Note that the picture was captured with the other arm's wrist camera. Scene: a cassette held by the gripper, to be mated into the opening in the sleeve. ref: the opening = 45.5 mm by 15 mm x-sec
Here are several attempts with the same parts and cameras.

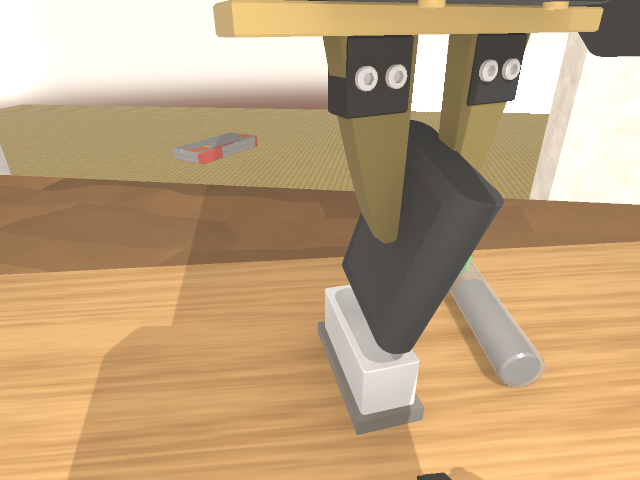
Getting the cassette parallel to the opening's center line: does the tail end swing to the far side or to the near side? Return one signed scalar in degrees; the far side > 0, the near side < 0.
9.6
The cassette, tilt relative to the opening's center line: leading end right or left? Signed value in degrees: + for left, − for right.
15.7
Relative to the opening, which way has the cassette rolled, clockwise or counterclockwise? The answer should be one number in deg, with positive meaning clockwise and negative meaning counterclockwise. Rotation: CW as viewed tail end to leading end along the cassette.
-3.5
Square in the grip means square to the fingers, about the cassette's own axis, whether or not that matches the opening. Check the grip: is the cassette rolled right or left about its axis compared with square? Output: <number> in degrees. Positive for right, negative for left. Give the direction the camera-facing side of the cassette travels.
-9.7

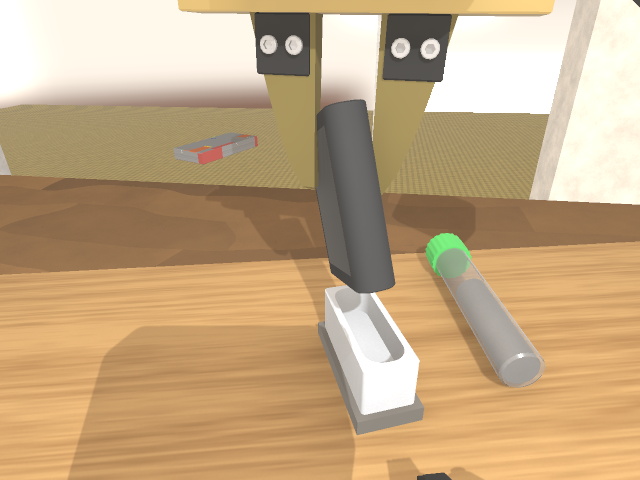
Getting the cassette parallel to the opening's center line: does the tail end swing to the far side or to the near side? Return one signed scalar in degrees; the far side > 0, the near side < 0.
-18.0
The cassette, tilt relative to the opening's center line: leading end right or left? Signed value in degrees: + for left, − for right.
-12.1
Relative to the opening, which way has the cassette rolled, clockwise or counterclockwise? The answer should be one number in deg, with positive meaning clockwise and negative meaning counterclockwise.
0.6
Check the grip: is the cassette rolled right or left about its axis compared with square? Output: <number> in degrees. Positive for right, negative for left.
26.2

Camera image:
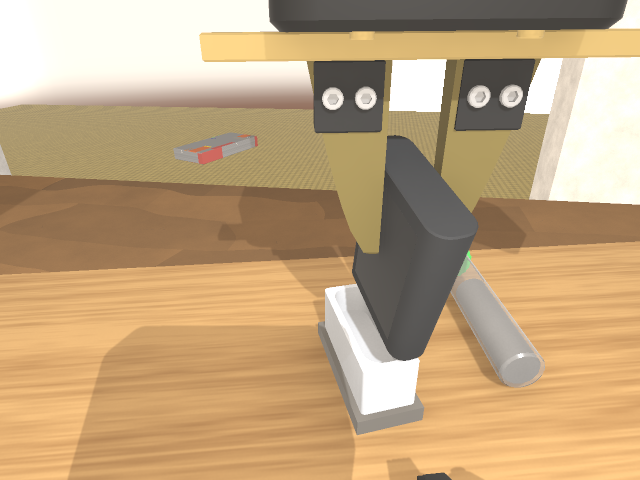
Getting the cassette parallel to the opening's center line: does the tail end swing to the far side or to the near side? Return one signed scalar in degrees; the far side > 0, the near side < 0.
18.3
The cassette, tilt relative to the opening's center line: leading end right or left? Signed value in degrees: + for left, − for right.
5.5
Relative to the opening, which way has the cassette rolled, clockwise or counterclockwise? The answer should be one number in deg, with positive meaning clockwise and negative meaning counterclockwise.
-3.1
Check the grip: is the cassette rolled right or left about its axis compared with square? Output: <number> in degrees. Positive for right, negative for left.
14.9

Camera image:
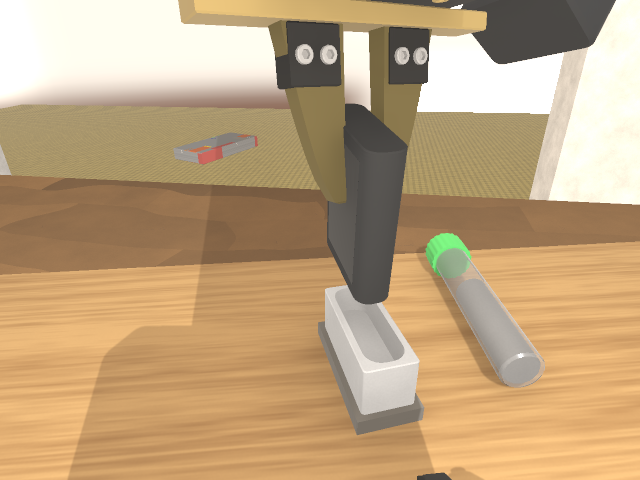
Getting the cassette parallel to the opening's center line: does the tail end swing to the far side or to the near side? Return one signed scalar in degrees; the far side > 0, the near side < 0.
8.7
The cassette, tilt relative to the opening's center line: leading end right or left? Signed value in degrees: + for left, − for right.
1.4
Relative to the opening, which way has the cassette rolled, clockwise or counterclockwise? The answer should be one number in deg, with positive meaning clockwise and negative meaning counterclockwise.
-0.9
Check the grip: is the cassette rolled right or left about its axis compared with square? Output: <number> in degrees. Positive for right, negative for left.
-15.5

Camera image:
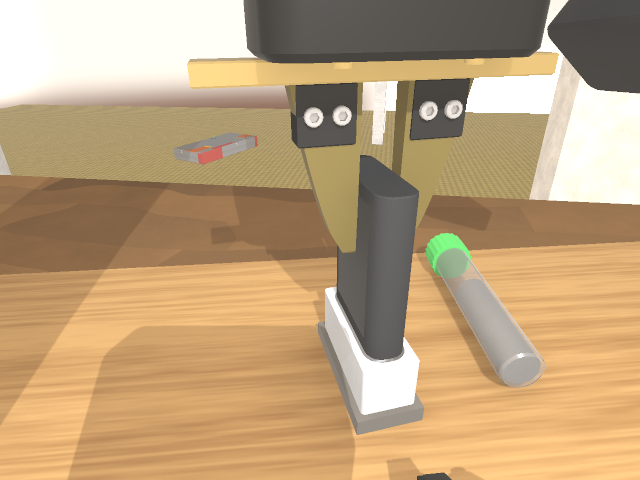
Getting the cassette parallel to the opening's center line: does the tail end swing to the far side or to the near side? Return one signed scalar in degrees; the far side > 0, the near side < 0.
0.0
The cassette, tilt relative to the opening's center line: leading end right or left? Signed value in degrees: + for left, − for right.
0.0
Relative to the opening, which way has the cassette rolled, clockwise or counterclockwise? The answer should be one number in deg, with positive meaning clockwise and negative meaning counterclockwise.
0.0
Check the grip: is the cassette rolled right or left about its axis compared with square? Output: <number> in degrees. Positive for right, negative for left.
0.0

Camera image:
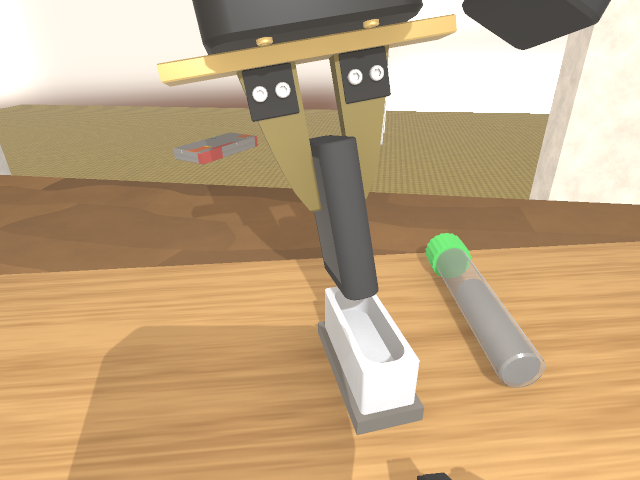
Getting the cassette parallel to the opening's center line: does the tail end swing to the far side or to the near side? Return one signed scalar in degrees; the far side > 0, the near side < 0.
-8.4
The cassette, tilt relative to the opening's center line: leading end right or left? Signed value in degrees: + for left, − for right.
-10.6
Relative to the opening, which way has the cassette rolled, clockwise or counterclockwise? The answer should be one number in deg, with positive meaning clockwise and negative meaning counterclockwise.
0.8
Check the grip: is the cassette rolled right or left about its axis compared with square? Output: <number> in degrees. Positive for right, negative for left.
2.1

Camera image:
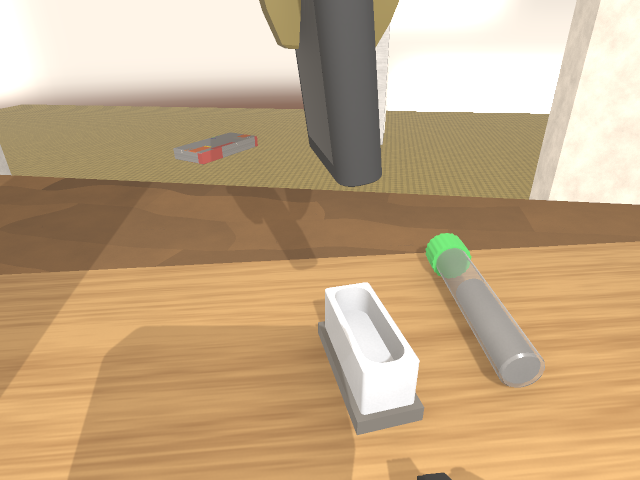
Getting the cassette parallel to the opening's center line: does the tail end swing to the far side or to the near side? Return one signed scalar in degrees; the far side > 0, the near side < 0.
6.5
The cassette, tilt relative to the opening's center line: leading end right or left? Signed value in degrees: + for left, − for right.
-6.3
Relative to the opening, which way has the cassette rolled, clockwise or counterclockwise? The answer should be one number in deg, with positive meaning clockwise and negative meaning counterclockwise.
-0.1
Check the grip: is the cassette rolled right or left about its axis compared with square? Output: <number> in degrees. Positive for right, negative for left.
-3.5

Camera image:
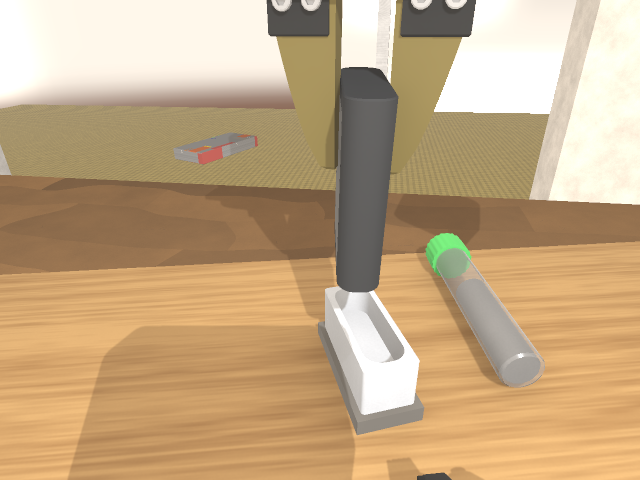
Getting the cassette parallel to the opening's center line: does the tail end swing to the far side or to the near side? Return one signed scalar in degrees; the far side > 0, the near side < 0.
4.9
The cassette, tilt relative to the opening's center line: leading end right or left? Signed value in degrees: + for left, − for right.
1.5
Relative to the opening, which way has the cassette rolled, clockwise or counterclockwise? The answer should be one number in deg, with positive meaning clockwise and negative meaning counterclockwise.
14.9
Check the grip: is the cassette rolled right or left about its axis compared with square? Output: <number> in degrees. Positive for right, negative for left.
15.1
